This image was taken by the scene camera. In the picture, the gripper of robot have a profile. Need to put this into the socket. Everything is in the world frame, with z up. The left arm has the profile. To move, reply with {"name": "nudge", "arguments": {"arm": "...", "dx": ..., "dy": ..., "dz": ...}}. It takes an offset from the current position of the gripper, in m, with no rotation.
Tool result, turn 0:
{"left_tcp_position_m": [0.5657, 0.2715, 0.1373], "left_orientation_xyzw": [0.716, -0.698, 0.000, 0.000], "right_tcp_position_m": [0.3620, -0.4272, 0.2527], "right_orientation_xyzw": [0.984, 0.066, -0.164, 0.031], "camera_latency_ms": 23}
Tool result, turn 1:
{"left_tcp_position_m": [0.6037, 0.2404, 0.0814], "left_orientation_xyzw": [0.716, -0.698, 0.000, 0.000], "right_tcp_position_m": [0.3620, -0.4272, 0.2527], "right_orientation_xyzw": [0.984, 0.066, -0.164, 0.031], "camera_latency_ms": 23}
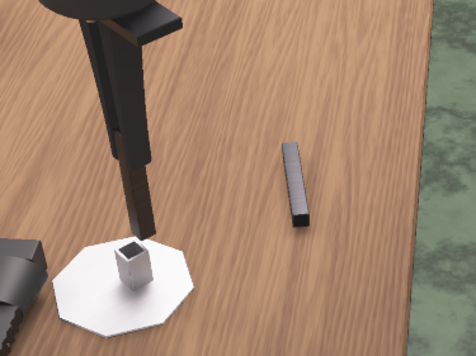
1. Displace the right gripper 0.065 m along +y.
{"name": "nudge", "arguments": {"arm": "right", "dx": 0.0000, "dy": 0.0650, "dz": 0.0000}}
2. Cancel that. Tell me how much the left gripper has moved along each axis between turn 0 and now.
[0.0380, -0.0311, -0.0559]
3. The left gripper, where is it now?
[0.6037, 0.2404, 0.0814]
